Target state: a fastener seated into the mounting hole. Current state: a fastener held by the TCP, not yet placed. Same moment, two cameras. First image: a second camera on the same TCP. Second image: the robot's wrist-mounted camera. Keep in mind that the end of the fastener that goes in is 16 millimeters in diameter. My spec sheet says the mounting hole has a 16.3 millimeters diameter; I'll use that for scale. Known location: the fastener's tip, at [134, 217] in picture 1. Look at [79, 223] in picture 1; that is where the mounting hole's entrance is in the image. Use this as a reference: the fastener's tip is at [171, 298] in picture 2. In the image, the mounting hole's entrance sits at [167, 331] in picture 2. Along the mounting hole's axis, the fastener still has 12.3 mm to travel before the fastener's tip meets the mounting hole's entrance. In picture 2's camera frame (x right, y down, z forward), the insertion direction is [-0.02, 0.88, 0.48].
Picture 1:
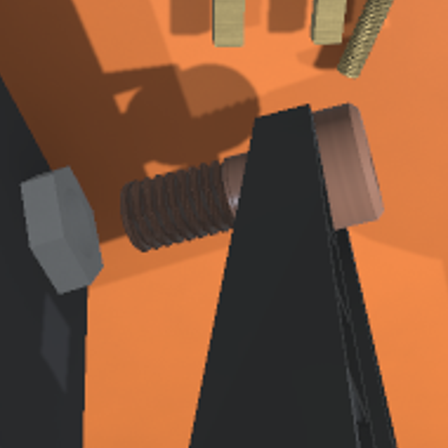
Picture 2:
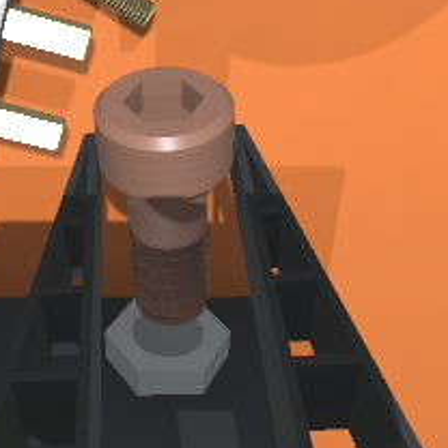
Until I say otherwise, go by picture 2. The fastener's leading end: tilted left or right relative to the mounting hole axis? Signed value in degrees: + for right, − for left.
+3.4
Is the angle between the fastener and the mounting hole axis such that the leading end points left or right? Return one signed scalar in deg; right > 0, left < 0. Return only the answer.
+3.4
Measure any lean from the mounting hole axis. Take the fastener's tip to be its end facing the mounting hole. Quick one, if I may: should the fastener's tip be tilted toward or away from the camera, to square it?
Toward
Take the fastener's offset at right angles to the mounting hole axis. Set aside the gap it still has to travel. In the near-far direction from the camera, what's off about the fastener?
It's too near the camera.
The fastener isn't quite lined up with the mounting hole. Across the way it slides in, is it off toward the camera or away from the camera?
toward
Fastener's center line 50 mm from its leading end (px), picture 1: [360, 161]
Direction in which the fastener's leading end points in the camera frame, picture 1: [-0.96, 0.24, 0.15]
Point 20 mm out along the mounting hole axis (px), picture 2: [171, 260]
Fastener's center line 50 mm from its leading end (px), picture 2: [163, 110]
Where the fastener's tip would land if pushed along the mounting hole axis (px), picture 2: [169, 342]
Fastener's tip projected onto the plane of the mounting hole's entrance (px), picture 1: [79, 233]
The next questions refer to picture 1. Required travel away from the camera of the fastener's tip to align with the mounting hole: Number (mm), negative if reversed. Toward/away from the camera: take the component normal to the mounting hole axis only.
+2.6
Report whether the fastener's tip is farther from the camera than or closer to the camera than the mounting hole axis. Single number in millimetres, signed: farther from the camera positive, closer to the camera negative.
-2.6
